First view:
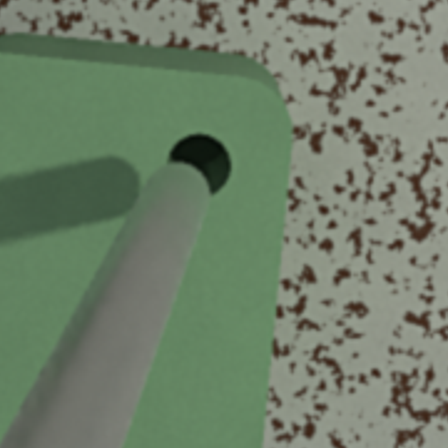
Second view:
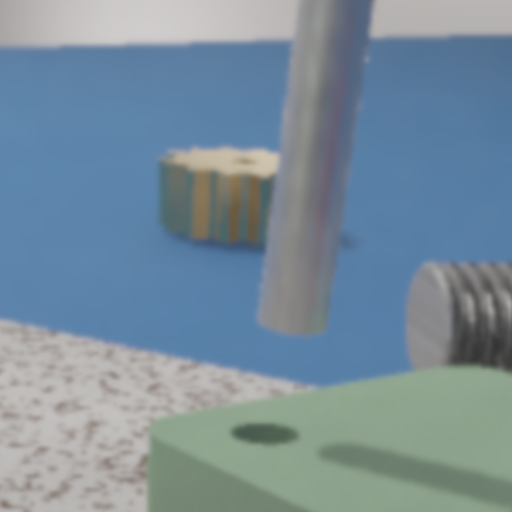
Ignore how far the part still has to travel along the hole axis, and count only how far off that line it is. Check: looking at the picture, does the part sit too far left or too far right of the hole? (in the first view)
Too far left

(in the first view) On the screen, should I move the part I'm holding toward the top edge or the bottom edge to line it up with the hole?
top

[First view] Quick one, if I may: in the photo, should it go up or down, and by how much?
Up, 0.9 mm

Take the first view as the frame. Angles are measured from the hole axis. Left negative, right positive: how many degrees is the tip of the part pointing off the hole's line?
5°

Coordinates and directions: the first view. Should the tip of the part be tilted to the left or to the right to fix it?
The tip should be tilted to the left.
